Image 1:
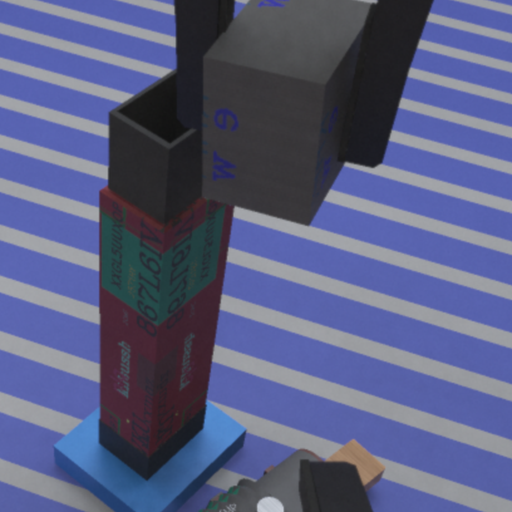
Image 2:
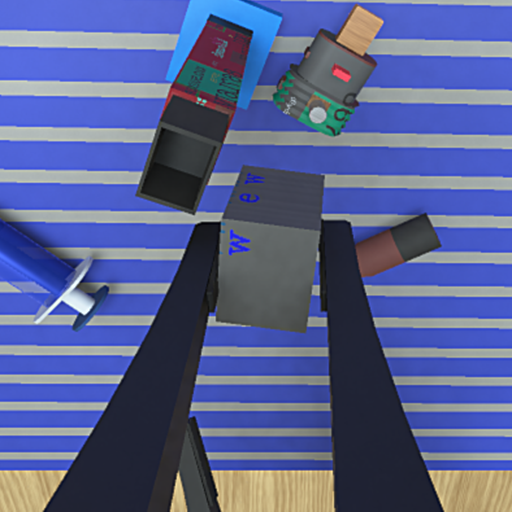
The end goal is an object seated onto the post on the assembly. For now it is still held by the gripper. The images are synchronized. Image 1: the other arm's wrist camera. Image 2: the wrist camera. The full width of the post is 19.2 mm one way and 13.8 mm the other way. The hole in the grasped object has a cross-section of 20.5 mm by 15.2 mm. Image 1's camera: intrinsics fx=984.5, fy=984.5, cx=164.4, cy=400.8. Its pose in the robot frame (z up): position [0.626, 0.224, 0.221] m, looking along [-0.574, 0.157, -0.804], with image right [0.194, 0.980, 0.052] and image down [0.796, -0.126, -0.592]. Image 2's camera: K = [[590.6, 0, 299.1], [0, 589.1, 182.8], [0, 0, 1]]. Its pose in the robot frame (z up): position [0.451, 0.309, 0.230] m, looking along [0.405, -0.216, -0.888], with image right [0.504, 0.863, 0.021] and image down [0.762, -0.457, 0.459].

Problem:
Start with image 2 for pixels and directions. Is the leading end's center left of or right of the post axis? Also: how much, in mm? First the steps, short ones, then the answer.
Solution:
Leading end at [279, 216], post at [177, 170]
Gap along the axis ≈ 1.3 mm
Pushed straight on, it lands at [279, 213]
Its miss has a component of 107.4 px right
Scale that way ≈ 4.53 px/mm
Offset = 107.4 / 4.53 = 23.7 mm
Answer: Right, 23.7 mm

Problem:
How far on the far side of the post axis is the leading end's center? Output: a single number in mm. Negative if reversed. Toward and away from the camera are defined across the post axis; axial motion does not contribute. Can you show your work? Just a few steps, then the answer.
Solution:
Image 2: leading end at [279, 216], post at [177, 170]
Image 1: leading end at [281, 171], post at [175, 105]
Let g be the gap along the axis, d the offset away from image 2's camera, and s the offset to the right in image 2
s ≈ 23.7 mm
In image 2 it looks 2.0 mm out along the axis: 0.47 g + 0.87 d - 0.17 s = 2.0
In image 1 it looks -9.0 mm out along the axis: 0.8 g - 0.53 d - 0.28 s = -9.0
Solving: g = 1.2 mm, d = 6.3 mm
Answer: 6.3

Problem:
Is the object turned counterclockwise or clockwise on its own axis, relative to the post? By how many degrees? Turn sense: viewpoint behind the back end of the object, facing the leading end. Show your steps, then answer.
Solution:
Across its leading end, its midline runs from [239, 211] to [318, 221]
Matched to the post, that would run from [242, 201] to [315, 230]
So it's rolled about 16° counterclockwise
Answer: Counterclockwise, 16°

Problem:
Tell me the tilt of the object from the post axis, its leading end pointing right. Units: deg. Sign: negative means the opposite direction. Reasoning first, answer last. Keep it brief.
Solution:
Leading end at [279, 216]
20 mm back along its center line: [268, 264]
If it were straight, that would be at [278, 268]
The difference has a component of 10.0 px left
At about 5.12 px/mm, that's 10.0 / 5.12 = 2.0 mm
Its back end leans asin(2.0 / 20) = 6° that way, so its leading end points right
Answer: 6

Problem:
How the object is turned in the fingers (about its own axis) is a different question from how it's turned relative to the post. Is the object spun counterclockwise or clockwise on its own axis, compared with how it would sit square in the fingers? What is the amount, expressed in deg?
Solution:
Clockwise, 7°
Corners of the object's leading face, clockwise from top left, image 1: [256, 120], [356, 145], [308, 227], [202, 198]
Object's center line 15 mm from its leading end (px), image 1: [287, 89]
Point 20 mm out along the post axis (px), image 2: [160, 216]
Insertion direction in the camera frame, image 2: [-0.02, -0.46, 0.89]
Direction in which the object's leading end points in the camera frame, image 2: [0.07, -0.42, 0.90]
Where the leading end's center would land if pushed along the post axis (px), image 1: [280, 177]

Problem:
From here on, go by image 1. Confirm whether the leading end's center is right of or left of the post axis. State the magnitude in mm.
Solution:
Right, 19.0 mm

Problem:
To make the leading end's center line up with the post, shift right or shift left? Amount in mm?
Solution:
Left, 19.0 mm

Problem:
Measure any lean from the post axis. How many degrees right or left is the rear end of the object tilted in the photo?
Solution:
5° left.
